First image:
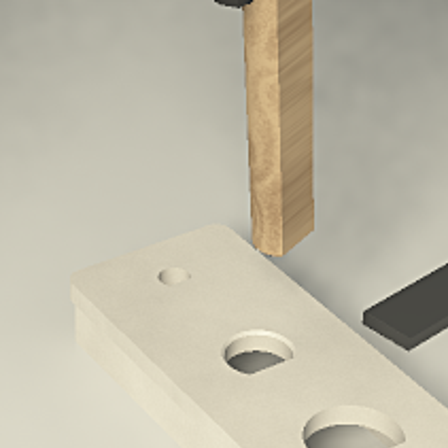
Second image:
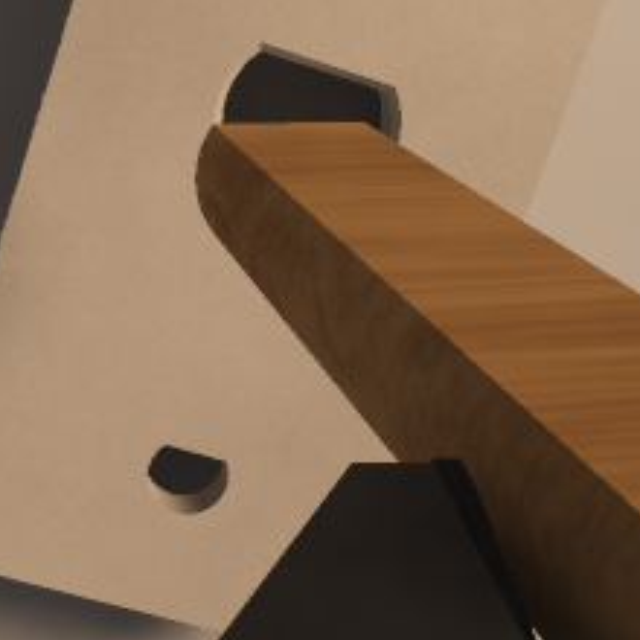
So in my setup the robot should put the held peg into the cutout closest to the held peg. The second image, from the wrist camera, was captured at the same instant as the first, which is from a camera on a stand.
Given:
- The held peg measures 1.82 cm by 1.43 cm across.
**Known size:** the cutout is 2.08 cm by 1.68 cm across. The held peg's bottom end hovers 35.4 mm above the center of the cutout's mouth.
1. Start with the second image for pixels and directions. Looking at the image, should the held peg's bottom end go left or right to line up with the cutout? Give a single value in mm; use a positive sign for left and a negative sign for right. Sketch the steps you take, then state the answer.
Tip at (285, 174), cutout at (308, 124)
Gap along the axis ≈ 35.4 mm
Pushed straight in, it lands at (242, 124)
Its miss has a component of 65.8 px left
Scale that way ≈ 8.27 px/mm
Offset = 65.8 / 8.27 = 8.0 mm
Final answer: -8.0

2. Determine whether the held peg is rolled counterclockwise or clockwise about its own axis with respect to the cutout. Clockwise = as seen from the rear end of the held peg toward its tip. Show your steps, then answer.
Across its tip, its midline runs from (283, 237) to (287, 109)
Matched to the cutout, that would run from (264, 235) to (306, 112)
So it's rolled about 18° counterclockwise
Final answer: counterclockwise

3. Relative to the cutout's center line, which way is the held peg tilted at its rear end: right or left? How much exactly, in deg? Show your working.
Tip at (285, 174)
50 mm back along its center line: (460, 327)
If it were straight, that would be at (392, 297)
The difference has a component of 70.6 px right
At about 14.47 px/mm, that's 70.6 / 14.47 = 4.9 mm
Its rear end leans asin(4.9 / 50) = 6° that way, so its tip points left
Final answer: right, 6°

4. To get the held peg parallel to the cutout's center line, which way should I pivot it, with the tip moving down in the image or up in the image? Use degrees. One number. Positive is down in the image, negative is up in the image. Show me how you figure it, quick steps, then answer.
Tip at (285, 174)
50 mm back along its center line: (460, 327)
If it were straight, that would be at (392, 297)
The difference has a component of 32.4 px down in the image
At about 14.29 px/mm, that's 32.4 / 14.29 = 2.3 mm
Its rear end leans asin(2.3 / 50) = 3° that way, so its tip points up in the image
Final answer: 3

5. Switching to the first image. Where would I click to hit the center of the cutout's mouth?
(259, 352)

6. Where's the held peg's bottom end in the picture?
(283, 239)

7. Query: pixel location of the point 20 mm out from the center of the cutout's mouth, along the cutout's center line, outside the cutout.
(263, 296)

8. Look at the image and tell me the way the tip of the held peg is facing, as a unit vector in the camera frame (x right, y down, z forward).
[0.10, 0.65, 0.75]

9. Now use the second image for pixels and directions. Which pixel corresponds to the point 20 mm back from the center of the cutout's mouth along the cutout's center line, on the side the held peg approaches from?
(337, 149)

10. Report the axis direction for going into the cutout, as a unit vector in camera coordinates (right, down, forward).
[-0.12, -0.26, 0.96]

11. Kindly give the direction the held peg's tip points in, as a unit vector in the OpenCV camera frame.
[-0.22, -0.29, 0.93]

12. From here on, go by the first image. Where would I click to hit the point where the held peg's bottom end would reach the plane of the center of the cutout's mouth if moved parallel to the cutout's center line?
(275, 340)

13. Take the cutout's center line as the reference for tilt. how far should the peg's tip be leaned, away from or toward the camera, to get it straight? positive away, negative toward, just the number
-3°

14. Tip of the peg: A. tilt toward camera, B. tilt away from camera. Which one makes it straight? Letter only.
A

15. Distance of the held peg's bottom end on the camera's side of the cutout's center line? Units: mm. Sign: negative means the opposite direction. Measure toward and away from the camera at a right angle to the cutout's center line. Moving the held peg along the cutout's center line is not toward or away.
-6.6
